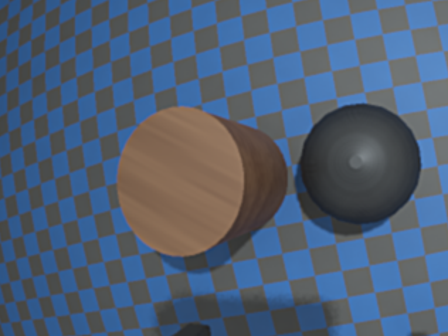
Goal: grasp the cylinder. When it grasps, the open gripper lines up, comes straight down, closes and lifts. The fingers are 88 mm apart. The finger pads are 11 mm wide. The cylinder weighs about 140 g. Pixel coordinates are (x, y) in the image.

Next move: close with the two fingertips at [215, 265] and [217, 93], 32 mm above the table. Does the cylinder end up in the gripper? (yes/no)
yes
